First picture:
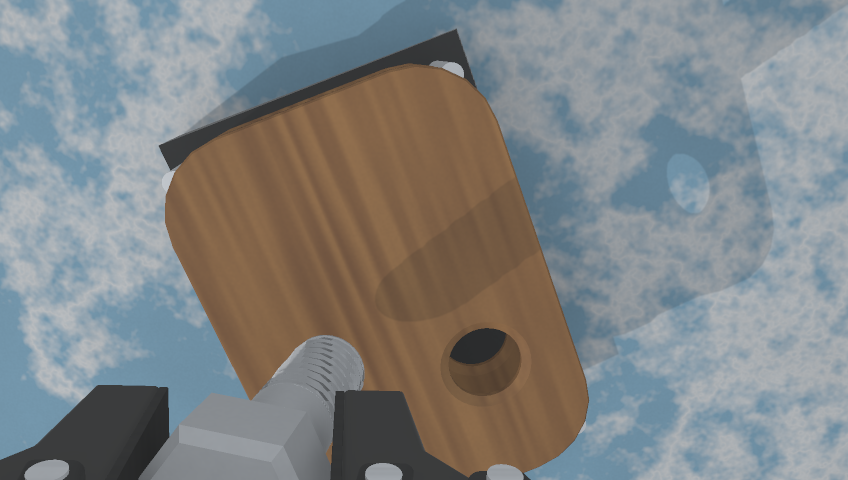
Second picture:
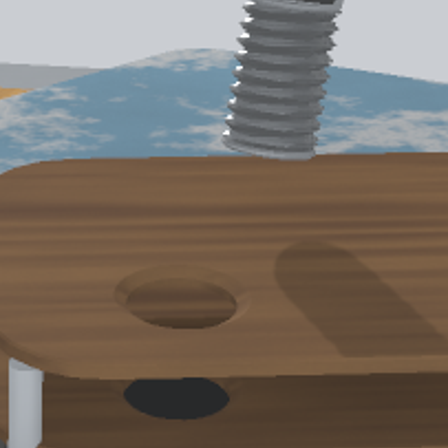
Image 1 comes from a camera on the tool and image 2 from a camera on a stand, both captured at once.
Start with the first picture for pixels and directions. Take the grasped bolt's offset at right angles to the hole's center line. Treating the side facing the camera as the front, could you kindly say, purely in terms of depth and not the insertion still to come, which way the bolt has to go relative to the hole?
Toward the back
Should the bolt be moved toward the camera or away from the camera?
away from the camera
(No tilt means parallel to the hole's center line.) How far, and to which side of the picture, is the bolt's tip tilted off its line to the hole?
13.3° to the right
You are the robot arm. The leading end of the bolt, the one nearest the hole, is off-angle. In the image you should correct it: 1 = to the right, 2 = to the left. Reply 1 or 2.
2
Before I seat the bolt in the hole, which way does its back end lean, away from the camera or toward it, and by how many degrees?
Toward the camera, by 4.9 degrees.
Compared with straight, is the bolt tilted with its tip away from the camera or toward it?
It's tilted with its tip away from the camera.
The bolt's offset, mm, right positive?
-33.5 mm
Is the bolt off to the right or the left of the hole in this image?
The left
